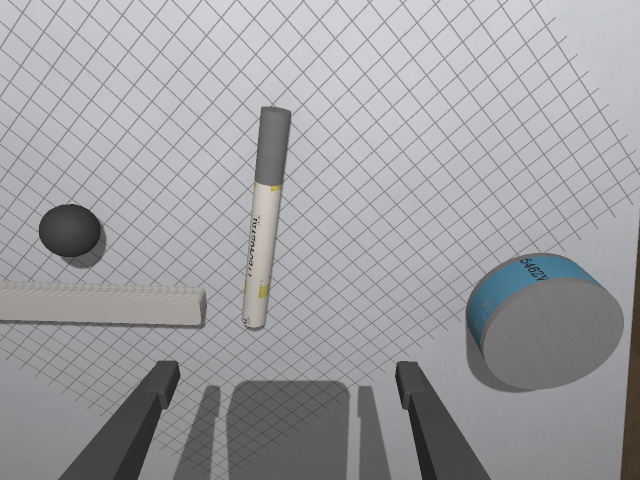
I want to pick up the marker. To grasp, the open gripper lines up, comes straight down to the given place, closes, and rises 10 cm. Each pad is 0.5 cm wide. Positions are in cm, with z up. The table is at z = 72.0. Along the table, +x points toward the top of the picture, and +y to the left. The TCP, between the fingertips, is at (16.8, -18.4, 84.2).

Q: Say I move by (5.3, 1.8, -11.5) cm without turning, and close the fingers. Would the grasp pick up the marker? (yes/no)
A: yes
